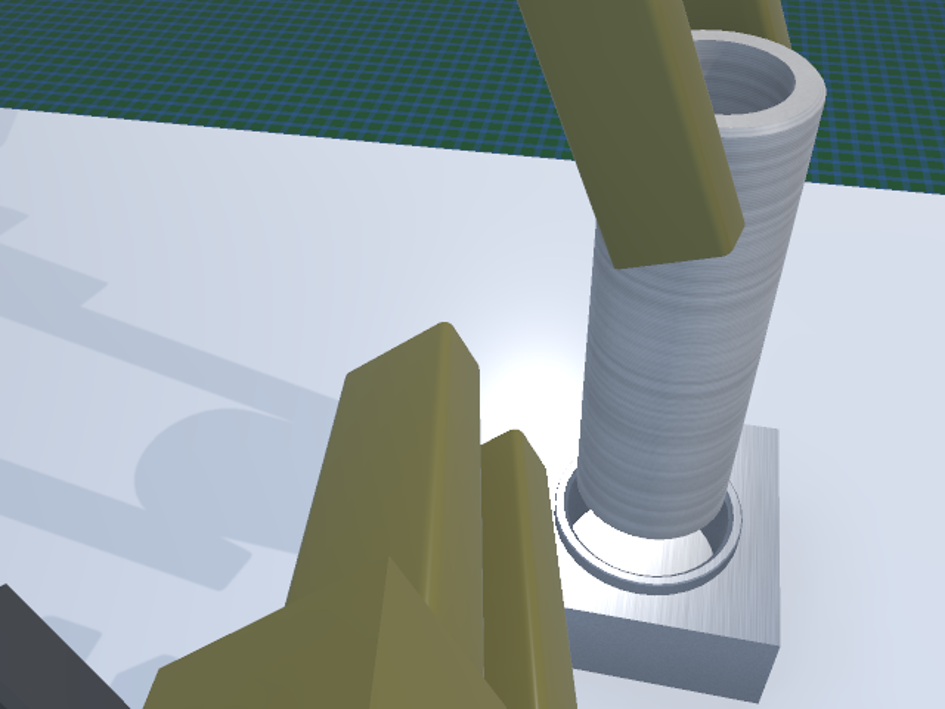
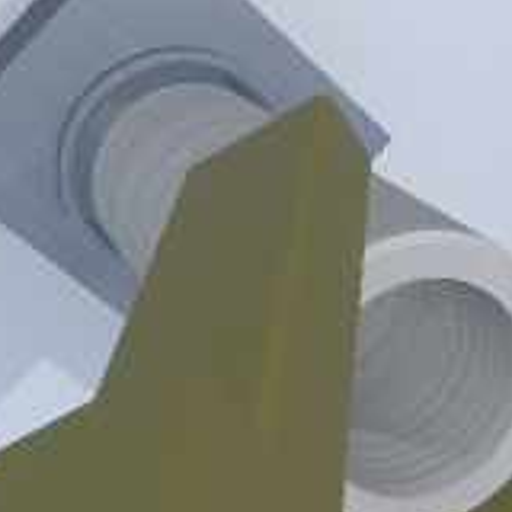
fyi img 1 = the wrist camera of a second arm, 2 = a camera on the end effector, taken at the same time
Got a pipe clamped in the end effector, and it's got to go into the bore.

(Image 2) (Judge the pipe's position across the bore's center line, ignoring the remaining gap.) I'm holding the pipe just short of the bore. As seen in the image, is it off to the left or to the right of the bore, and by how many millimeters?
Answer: To the left, 1 mm

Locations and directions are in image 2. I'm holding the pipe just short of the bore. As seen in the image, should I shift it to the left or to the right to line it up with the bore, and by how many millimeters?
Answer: To the right, 1 mm
